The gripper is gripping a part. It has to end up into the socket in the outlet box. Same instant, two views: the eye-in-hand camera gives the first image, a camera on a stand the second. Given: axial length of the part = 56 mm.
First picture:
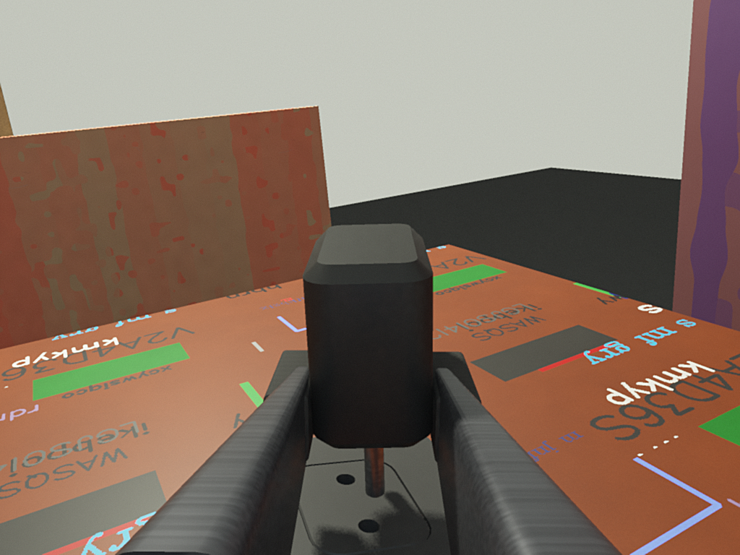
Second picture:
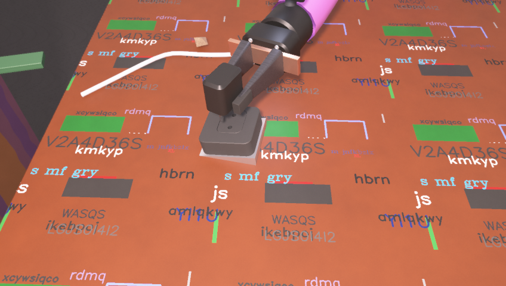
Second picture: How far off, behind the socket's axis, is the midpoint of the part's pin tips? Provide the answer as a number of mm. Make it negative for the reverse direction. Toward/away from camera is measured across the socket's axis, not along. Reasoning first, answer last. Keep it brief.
The second picture: leading end at (226, 115), socket at (232, 121)
The first picture: leading end at (375, 468), socket at (356, 501)
Let g be the gap along the axis, d the offset away from the second picture's camera, and s the offset to the right in the second picture
s ≈ -3.6 mm
In the second picture it looks 7.6 mm out along the axis: 0.74 g + 0.67 d = 7.6
In the first picture it looks 7.9 mm out along the axis: 0.83 g - 0.39 d - 0.41 s = 7.9
Solving: g = 8.6 mm, d = 1.8 mm
Answer: 1.8

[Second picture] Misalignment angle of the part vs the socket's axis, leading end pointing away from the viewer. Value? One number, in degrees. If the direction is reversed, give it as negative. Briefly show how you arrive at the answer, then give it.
If it were straight, the part would be seen about 49° from end-on
It's seen about 47° from end-on
Its rear end leans 49 - 47 = 2° toward the viewer, so its leading end points away from the viewer
Answer: 2

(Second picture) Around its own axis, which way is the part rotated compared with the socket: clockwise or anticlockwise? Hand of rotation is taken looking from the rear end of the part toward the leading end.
clockwise

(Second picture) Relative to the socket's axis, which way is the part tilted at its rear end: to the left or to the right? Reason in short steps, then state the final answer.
Leading end at (226, 115)
50 mm back along its center line: (222, 78)
If it were straight, that would be at (215, 79)
The difference has a component of 6.3 px to the right
At about 1.01 px/mm, that's 6.3 / 1.01 = 6.2 mm
Its rear end leans asin(6.2 / 50) = 7° that way, so its leading end points to the left
Answer: right

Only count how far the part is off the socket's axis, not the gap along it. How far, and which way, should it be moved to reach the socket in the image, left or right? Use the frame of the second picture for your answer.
3.6 mm right

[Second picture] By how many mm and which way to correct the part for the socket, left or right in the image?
3.6 mm right
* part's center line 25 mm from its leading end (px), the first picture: (372, 374)
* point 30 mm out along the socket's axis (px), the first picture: (367, 387)
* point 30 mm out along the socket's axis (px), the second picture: (226, 100)
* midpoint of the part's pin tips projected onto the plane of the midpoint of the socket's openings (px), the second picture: (228, 121)
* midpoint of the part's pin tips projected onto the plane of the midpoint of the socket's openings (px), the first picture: (372, 499)

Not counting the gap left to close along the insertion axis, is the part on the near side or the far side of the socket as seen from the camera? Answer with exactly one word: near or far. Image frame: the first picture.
far

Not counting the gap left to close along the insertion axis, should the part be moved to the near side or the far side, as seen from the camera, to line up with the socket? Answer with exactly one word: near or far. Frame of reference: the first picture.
near
